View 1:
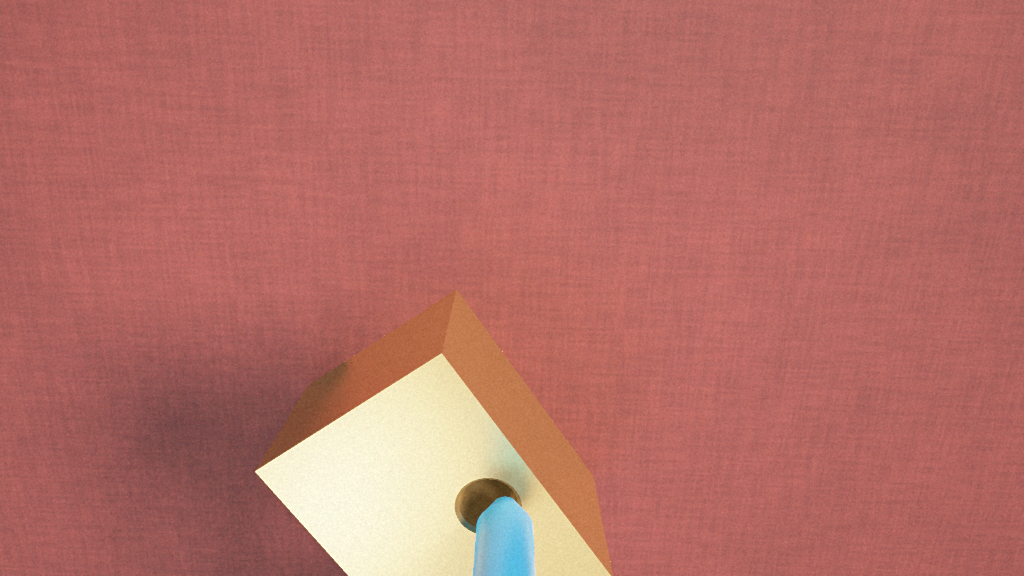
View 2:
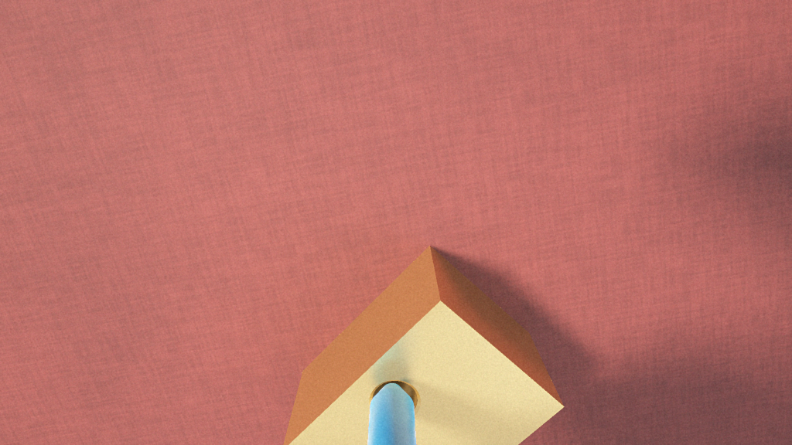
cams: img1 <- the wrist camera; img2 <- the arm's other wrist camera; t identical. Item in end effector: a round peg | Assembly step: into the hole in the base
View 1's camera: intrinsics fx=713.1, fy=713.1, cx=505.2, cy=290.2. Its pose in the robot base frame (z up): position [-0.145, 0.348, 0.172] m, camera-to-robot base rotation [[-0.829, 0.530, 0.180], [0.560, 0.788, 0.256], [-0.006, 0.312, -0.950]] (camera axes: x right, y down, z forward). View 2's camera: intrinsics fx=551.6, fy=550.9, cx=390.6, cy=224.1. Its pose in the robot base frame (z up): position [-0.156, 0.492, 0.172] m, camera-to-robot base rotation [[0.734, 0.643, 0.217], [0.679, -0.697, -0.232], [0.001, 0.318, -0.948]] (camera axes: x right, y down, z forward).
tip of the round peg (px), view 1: (505, 507)
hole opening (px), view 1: (488, 507)
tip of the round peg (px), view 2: (392, 391)
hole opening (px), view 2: (394, 402)
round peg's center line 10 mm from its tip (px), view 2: (392, 415)
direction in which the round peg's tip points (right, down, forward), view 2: [0.00, -0.32, 0.95]
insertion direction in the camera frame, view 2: [0.00, -0.32, 0.95]
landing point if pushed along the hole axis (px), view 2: (392, 391)
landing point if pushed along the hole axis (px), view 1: (505, 507)
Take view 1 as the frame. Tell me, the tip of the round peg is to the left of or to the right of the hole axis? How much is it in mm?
right, 3.7 mm
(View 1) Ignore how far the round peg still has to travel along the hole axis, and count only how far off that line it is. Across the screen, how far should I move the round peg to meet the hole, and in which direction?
3.7 mm to the left
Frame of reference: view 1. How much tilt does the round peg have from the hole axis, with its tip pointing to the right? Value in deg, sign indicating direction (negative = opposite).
0
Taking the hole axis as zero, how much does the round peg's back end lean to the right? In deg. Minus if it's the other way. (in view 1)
0
